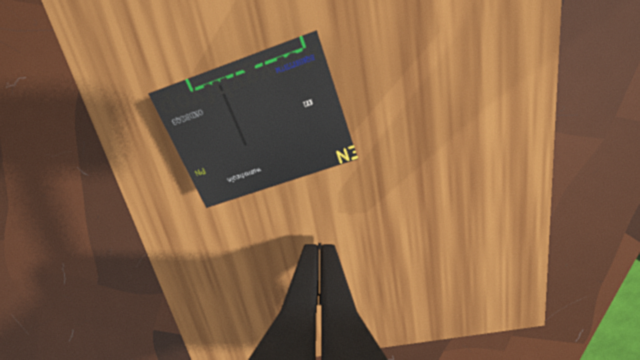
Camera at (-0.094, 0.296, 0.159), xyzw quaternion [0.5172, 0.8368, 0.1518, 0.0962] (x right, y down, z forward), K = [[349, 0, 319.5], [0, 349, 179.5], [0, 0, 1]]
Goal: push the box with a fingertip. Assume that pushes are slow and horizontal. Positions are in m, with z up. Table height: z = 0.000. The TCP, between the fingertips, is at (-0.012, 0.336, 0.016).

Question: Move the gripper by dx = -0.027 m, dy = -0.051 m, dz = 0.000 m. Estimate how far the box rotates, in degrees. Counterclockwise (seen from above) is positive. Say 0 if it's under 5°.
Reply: -24
